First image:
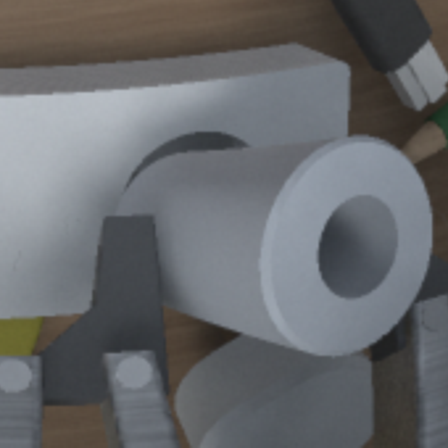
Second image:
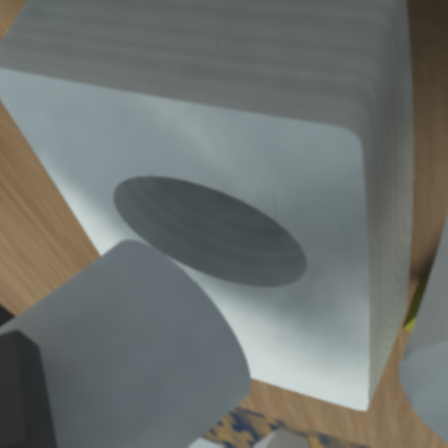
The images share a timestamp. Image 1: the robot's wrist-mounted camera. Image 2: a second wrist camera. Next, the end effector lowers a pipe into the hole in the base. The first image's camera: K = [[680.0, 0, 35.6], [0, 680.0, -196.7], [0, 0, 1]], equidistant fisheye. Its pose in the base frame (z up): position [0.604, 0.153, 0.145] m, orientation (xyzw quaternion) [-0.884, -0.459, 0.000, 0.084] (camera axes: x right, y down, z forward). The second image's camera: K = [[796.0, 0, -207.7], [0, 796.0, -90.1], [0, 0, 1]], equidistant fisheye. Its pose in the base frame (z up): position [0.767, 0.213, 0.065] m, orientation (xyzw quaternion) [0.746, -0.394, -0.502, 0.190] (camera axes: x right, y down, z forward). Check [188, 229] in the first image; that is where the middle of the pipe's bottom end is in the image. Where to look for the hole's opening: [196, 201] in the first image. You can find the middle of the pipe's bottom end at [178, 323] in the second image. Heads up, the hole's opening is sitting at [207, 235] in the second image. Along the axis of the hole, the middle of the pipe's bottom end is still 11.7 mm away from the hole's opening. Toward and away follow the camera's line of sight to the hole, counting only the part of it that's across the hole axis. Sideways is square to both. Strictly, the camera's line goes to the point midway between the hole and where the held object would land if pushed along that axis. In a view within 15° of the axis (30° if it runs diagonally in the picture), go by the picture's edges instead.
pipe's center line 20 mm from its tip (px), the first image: [249, 237]
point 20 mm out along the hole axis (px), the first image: [230, 244]
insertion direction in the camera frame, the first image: [-0.08, 0.15, 0.99]
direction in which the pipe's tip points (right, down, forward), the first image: [-0.28, 0.47, 0.84]
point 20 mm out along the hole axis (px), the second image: [141, 362]
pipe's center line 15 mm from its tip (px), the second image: [93, 389]
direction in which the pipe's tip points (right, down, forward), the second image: [0.87, -0.45, 0.21]
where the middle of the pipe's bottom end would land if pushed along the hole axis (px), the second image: [214, 251]
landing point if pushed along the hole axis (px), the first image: [171, 204]
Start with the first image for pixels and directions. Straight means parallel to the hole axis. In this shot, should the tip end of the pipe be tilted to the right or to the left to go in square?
It should be tilted to the right.
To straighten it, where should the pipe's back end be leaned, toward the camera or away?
It should be leaned away from the camera.
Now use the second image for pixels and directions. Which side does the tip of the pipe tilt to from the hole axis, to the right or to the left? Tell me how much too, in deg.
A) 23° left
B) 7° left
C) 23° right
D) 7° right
C
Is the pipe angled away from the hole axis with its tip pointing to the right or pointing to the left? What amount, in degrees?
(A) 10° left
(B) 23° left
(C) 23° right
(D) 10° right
C
